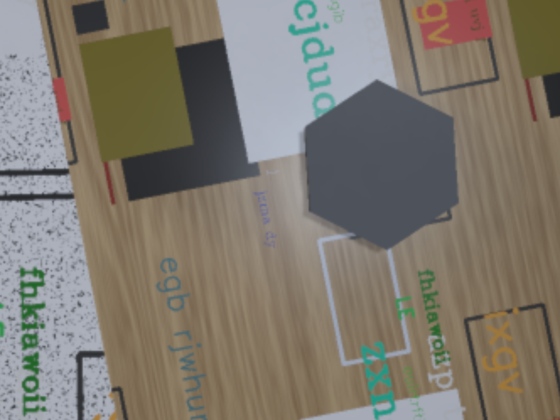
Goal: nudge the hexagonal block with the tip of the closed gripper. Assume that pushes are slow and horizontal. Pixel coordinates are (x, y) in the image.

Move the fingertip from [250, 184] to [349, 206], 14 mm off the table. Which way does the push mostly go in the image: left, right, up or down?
right

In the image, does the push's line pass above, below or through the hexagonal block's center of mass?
Below it

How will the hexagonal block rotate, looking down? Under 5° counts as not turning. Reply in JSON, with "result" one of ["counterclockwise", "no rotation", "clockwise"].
{"result": "counterclockwise"}
